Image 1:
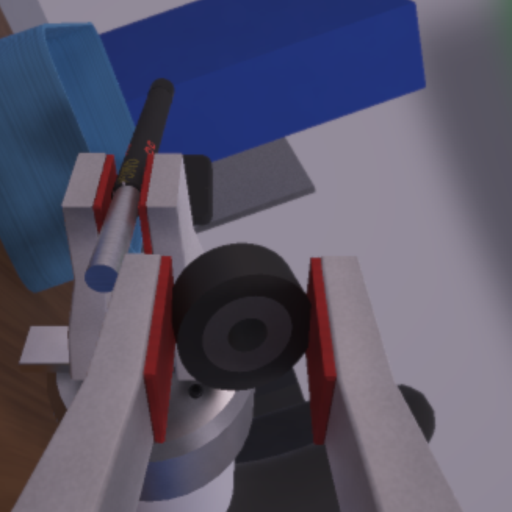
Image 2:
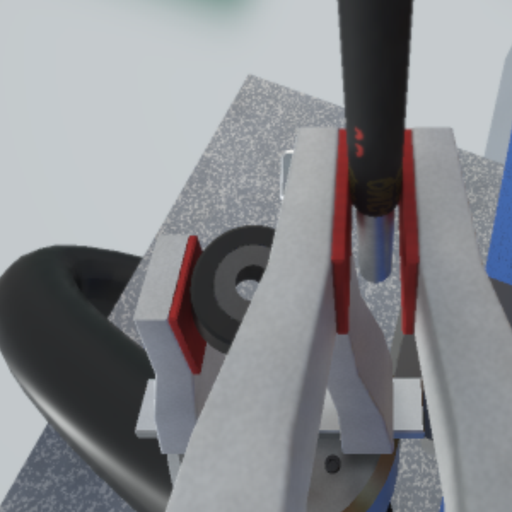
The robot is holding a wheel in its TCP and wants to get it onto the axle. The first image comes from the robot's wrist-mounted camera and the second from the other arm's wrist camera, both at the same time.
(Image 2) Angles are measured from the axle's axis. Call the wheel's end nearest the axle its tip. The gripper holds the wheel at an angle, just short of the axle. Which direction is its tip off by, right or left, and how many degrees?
Right, 12 degrees

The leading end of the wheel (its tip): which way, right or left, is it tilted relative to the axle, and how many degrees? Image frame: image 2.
Right, 12°

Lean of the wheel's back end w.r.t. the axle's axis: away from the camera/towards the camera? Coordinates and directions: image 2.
Away

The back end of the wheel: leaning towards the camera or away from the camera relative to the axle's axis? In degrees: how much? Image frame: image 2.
Away, 8 deg

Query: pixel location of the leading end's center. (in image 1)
[232, 297]

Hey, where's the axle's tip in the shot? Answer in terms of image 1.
[102, 278]

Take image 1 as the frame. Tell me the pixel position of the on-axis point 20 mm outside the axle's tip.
[82, 340]

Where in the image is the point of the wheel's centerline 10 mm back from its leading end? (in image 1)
[243, 324]

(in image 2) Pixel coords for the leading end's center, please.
[252, 282]

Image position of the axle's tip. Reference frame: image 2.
[375, 266]

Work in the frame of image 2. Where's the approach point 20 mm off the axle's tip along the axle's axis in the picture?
[375, 294]

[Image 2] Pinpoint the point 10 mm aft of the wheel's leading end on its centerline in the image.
[249, 293]

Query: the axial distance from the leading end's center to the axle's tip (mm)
3.4 mm

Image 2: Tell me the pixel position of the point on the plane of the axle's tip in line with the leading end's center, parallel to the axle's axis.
[250, 277]

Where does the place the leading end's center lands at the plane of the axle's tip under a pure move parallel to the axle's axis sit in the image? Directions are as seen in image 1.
[232, 288]
